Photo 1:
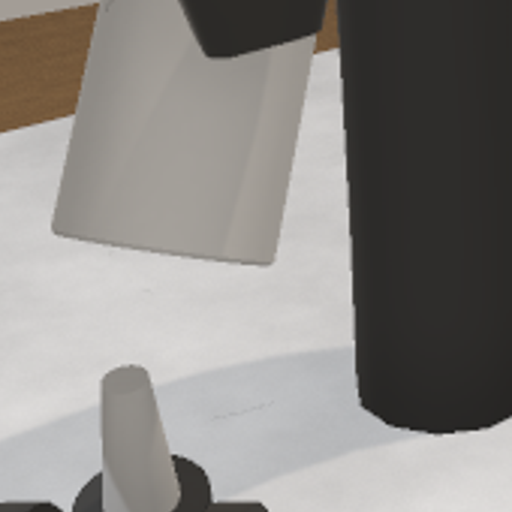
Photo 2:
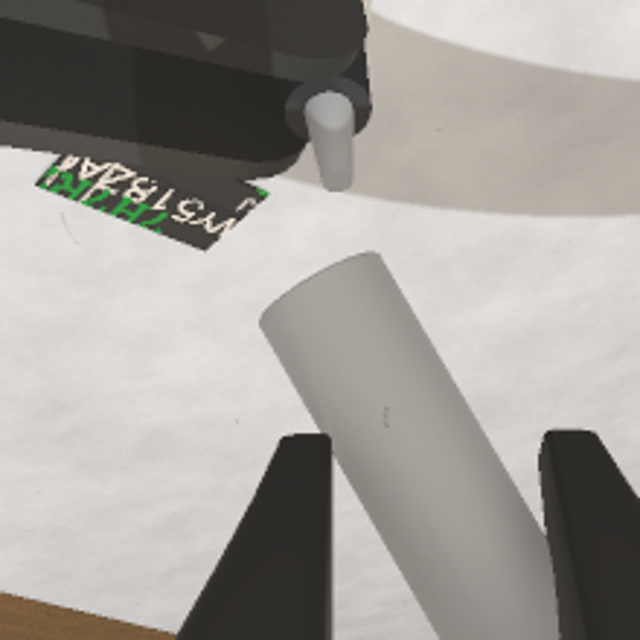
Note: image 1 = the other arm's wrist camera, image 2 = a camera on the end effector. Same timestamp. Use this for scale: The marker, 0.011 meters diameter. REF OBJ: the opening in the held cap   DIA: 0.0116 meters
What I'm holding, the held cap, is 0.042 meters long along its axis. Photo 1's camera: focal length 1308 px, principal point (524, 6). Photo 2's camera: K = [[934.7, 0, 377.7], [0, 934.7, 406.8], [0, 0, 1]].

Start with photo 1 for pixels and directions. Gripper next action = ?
Swing the held cap's rear end 19° left and 28° closer to the camera, pivoting on its leading end. Shift the held cap 3.6 mm left and 2.8 mm farther from the camera. Then push it straight on.
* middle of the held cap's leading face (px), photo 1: (163, 249)
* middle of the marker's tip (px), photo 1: (125, 379)
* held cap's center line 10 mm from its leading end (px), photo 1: (193, 102)
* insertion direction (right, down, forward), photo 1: [0.00, 0.93, 0.37]
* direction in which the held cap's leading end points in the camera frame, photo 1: [-0.15, 0.97, -0.18]
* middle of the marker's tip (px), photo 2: (337, 181)
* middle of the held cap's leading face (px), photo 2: (318, 288)
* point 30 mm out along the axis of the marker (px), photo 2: (368, 423)
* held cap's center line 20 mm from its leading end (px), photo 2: (415, 454)
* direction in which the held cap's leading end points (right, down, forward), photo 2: [-0.50, -0.86, 0.06]
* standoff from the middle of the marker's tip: 11.6 mm
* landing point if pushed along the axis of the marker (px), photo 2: (309, 205)
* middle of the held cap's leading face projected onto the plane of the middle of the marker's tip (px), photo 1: (181, 392)
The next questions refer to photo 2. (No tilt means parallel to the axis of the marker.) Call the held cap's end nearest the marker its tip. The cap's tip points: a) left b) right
a
